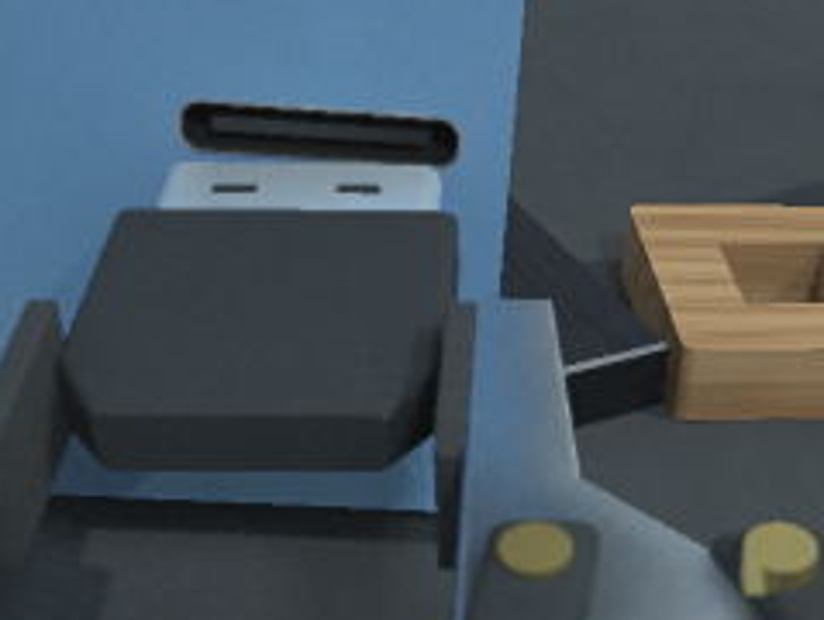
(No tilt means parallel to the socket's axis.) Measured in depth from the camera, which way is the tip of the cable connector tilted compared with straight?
Toward the camera
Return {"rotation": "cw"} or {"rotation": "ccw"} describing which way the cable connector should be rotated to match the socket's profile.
{"rotation": "cw"}
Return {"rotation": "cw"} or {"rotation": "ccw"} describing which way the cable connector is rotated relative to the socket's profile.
{"rotation": "ccw"}
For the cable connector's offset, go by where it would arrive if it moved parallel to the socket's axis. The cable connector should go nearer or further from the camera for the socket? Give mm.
Nearer, 4.4 mm.
